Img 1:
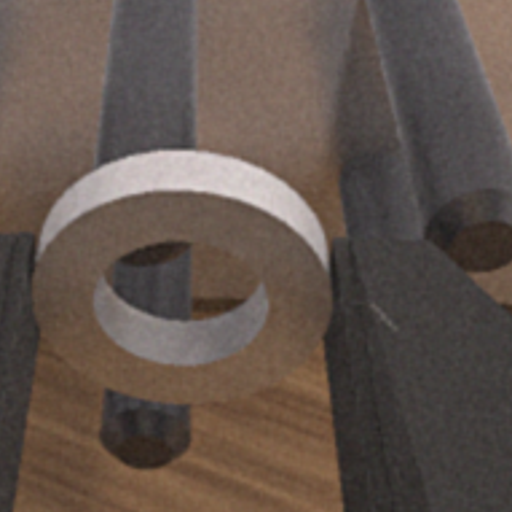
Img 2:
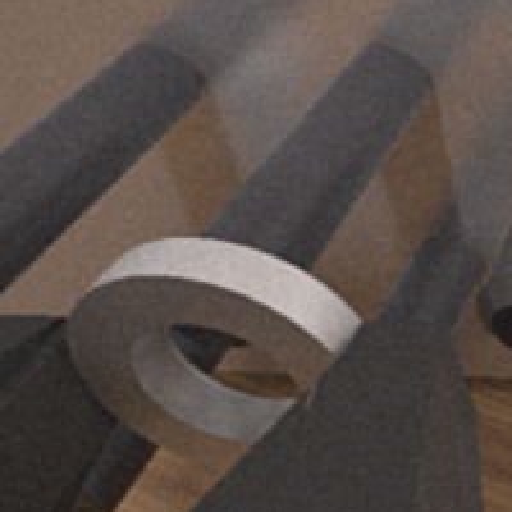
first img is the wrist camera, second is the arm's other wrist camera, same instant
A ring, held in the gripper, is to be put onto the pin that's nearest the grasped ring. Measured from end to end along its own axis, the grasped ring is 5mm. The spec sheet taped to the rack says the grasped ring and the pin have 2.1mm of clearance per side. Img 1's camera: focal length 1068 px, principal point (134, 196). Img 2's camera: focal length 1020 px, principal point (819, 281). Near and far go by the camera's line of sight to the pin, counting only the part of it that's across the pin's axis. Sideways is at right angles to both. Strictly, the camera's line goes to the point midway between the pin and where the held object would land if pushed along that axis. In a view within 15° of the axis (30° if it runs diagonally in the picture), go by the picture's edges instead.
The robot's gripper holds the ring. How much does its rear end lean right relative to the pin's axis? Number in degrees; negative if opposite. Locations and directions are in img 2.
-1
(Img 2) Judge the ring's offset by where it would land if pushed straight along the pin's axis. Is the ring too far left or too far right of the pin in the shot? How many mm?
Right, 3.6 mm
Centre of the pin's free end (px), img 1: (140, 241)
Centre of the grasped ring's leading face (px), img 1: (182, 263)
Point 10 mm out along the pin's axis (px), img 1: (134, 338)
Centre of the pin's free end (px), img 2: (203, 323)
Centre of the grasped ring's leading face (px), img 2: (248, 344)
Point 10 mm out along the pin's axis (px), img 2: (133, 416)
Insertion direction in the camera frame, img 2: [0.04, -0.64, 0.77]
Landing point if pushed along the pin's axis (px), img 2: (251, 341)
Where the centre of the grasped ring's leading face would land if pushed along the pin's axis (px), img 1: (182, 259)
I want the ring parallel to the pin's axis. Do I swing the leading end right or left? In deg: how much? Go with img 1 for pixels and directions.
Left, 1 deg
